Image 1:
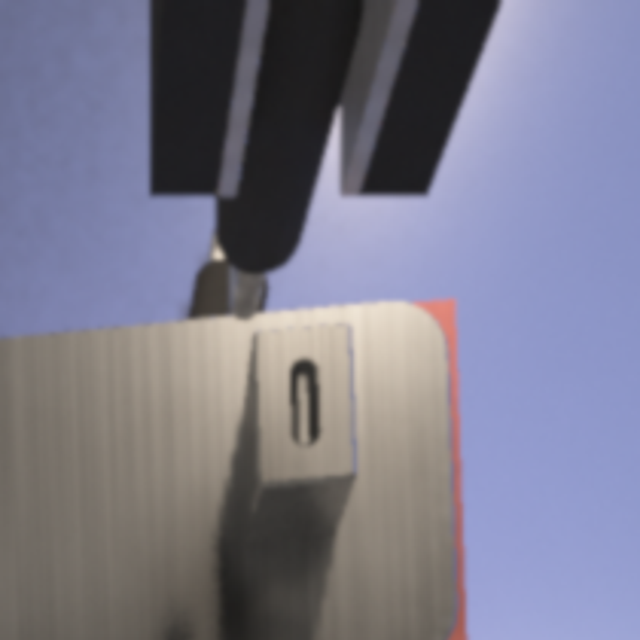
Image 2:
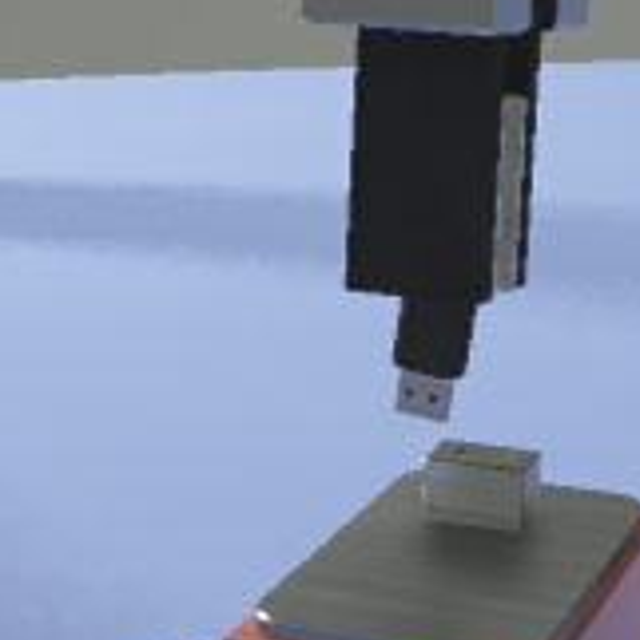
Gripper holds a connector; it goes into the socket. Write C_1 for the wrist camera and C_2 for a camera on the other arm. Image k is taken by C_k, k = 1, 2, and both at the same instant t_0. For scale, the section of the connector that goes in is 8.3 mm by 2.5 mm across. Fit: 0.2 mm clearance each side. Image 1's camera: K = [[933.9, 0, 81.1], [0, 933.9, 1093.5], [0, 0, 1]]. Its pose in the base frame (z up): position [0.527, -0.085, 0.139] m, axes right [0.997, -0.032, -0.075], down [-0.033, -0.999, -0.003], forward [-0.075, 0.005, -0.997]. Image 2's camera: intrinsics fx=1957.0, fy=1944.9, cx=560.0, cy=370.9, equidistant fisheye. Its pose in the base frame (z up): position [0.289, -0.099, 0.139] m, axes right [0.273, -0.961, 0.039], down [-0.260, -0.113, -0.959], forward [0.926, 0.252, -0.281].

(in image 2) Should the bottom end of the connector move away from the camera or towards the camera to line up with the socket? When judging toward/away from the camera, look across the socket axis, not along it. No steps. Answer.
Away
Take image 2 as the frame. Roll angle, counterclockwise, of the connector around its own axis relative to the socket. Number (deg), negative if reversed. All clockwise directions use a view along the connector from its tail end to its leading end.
-2
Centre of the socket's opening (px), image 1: (305, 402)
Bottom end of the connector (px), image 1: (244, 272)
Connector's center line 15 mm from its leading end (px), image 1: (277, 119)
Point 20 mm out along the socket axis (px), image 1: (348, 206)
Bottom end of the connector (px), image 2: (420, 416)
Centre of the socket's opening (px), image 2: (482, 453)
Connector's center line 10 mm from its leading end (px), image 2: (431, 349)
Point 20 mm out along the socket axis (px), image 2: (486, 320)
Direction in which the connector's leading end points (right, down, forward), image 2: [-0.17, 0.95, 0.25]
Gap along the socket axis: 6.6 mm
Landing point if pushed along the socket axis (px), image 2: (420, 460)
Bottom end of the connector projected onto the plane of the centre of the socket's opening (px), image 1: (237, 332)
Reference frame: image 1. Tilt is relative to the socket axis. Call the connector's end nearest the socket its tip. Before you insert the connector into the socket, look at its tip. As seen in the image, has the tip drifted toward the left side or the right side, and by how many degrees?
The left side, 5 degrees
